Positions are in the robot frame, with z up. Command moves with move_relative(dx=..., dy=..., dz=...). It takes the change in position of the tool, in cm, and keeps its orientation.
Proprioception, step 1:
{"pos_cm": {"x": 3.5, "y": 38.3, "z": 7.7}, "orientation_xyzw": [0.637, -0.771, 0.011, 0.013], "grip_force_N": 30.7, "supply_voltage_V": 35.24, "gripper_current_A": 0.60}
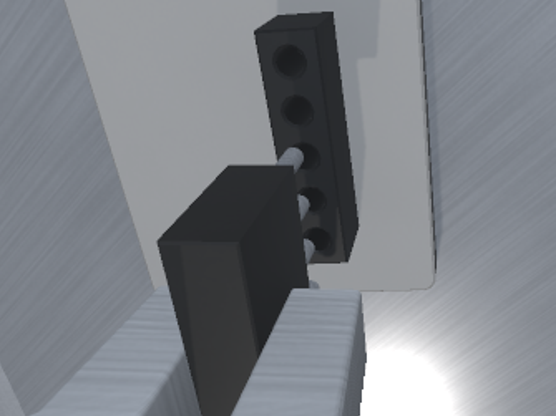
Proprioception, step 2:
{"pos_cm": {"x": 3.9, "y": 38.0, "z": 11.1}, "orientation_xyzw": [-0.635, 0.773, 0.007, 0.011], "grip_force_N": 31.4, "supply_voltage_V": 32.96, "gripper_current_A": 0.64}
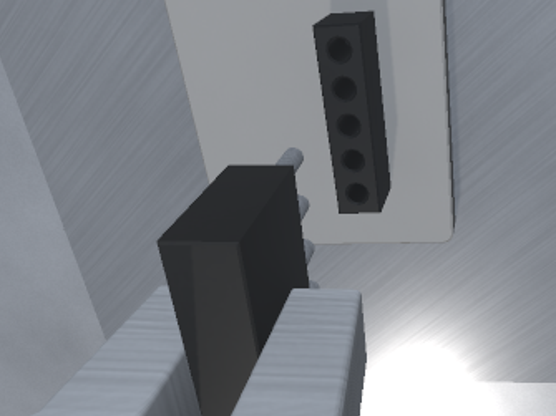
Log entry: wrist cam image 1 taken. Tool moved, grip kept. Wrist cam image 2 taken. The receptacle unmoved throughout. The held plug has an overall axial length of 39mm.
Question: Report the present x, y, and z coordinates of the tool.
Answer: {"x": 3.9, "y": 38.0, "z": 11.1}
